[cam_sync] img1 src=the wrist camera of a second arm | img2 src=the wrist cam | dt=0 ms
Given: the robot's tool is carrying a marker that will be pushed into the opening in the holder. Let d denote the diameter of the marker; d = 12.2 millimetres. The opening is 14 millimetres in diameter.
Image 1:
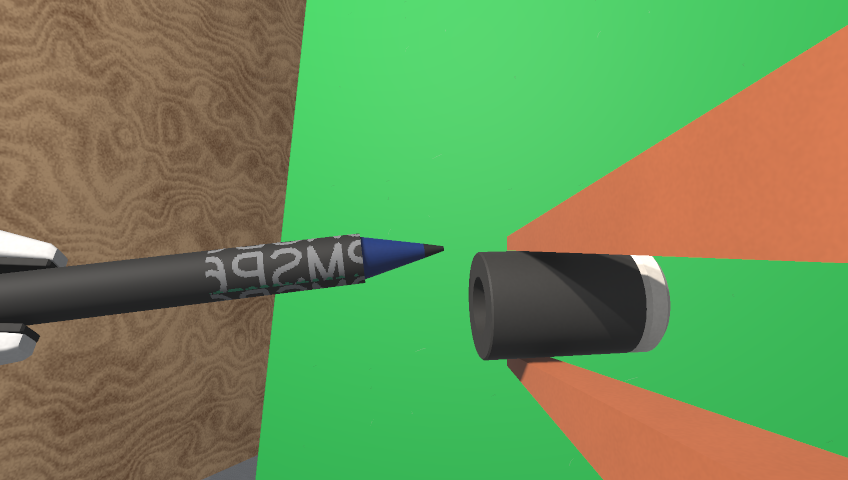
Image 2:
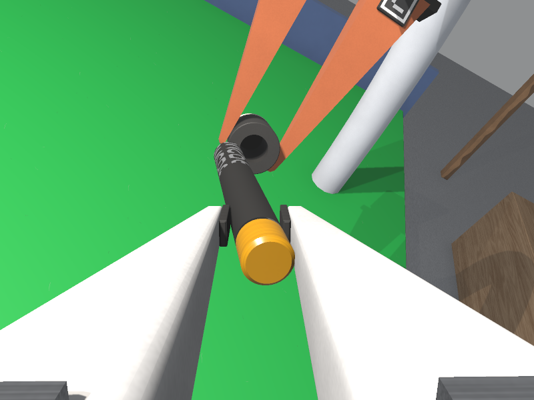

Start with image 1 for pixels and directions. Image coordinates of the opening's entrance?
[479, 305]
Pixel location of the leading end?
[443, 248]
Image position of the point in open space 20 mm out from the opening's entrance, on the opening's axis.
[396, 308]
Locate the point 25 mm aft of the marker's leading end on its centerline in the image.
[342, 260]
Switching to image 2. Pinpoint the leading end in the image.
[224, 145]
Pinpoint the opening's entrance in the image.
[254, 148]
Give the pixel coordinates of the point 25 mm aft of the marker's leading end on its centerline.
[229, 158]
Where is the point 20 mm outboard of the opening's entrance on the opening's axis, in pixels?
[256, 157]
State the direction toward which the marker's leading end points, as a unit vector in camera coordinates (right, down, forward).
[-0.17, -0.33, 0.93]
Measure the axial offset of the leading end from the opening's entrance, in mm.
7.6
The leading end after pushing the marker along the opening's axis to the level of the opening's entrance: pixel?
[224, 142]
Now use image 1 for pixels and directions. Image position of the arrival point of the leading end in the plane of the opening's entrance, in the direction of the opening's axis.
[473, 247]
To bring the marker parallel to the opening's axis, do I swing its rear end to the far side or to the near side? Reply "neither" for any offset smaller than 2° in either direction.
neither
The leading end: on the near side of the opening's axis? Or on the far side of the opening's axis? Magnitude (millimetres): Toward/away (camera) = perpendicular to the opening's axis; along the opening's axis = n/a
3.8 mm to the far side
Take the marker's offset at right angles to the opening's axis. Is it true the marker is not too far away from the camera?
No
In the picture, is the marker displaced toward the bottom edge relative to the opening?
No
